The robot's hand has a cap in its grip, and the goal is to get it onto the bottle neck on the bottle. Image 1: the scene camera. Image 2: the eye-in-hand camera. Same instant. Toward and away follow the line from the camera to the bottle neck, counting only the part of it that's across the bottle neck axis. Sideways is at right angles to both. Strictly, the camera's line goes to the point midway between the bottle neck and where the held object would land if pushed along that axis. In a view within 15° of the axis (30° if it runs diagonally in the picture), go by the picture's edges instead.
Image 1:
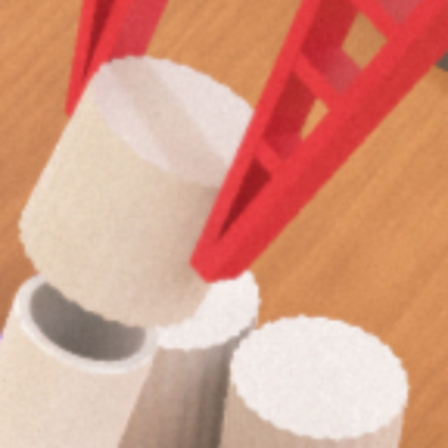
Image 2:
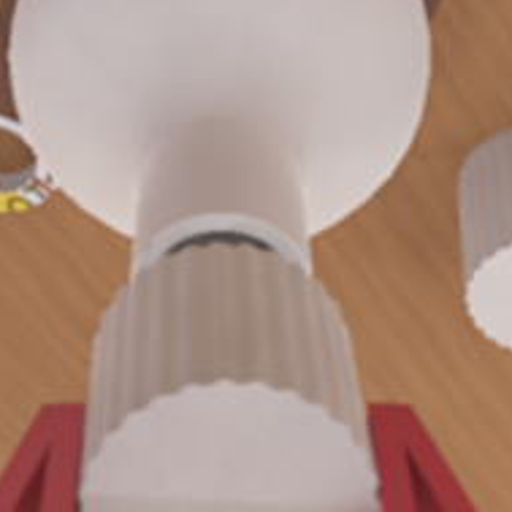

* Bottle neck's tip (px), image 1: (88, 318)
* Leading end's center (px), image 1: (110, 259)
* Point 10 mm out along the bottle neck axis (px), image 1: (109, 263)
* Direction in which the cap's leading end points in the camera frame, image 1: [-0.31, 0.79, 0.53]
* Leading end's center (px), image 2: (222, 359)
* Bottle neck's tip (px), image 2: (221, 293)
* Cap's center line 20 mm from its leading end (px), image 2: (228, 485)
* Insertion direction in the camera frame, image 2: [0.00, -0.36, 0.93]
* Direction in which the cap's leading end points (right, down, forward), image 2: [-0.02, -0.24, 0.97]
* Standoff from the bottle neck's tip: 10.7 mm
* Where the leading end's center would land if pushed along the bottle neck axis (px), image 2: (221, 293)
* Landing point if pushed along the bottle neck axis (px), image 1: (88, 318)

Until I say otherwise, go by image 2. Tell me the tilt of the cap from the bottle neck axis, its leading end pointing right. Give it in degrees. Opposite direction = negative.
-1

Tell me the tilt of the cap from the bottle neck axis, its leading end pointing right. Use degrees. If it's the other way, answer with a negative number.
-1

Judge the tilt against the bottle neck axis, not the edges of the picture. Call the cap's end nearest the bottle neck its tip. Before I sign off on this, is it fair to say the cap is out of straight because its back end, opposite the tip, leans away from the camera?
No

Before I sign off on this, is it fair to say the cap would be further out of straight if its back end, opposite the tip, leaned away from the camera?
No
